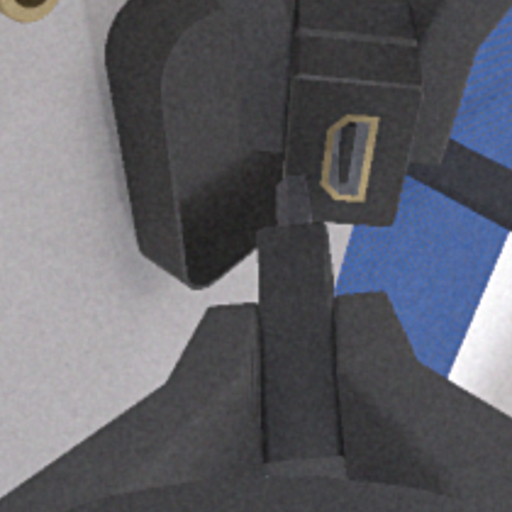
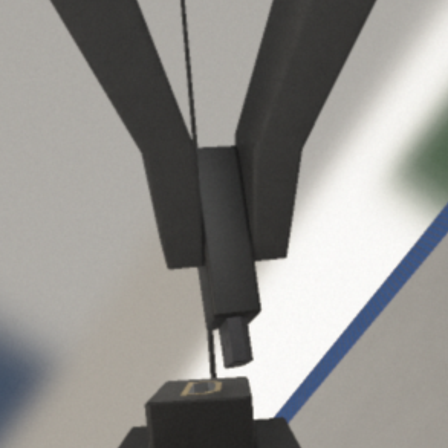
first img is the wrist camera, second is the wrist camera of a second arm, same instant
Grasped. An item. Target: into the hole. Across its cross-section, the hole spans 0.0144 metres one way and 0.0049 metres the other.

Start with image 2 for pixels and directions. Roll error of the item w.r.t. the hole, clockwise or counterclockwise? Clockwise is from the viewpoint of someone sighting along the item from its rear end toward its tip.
Counterclockwise

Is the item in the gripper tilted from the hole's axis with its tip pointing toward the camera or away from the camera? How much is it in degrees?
Toward, 11°

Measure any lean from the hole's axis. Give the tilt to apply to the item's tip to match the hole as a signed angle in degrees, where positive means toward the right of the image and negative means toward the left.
-4°

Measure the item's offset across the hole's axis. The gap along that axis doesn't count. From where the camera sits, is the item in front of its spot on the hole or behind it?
behind
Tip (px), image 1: [294, 202]
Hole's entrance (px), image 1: [347, 159]
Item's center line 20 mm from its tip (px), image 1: [300, 320]
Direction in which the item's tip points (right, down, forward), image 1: [-0.09, -0.85, 0.52]
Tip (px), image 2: [239, 365]
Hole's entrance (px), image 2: [203, 387]
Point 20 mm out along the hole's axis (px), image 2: [195, 282]
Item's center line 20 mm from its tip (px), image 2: [225, 270]
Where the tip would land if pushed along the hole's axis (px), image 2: [240, 380]
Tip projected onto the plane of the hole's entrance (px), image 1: [295, 188]

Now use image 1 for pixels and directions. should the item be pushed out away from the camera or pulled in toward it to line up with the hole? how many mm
pulled in toward the camera, 5.9 mm

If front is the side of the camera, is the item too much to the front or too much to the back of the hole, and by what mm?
Too much to the back, 5.9 mm.
